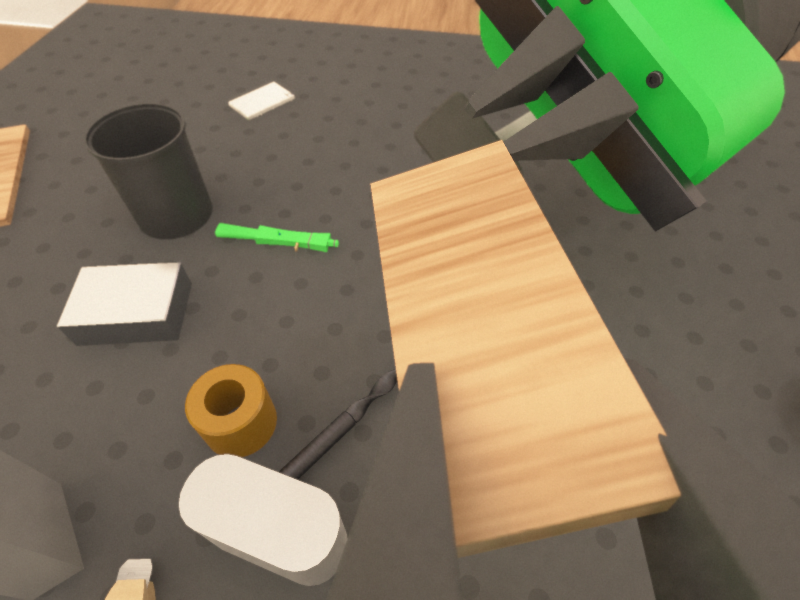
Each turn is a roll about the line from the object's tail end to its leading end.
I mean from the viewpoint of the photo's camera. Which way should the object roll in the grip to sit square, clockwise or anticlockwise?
clockwise

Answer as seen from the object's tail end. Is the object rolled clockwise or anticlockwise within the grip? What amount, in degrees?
16° anticlockwise

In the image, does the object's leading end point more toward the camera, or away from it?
away
